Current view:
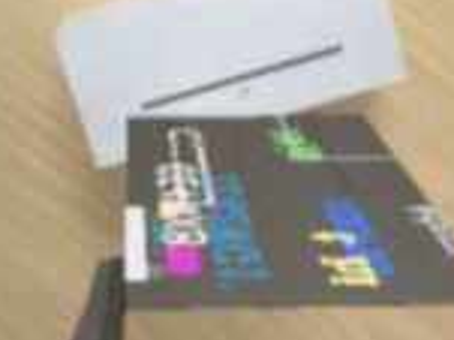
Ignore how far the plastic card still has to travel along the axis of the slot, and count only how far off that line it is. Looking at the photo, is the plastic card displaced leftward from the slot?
Yes
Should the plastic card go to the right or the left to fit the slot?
It should go to the right.
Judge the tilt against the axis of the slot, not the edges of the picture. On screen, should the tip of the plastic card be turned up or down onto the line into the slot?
down
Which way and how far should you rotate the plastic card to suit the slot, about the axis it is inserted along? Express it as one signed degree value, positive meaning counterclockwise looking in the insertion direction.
+17°
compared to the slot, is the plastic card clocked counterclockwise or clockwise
clockwise
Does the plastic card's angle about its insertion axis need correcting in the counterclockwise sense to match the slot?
Yes.
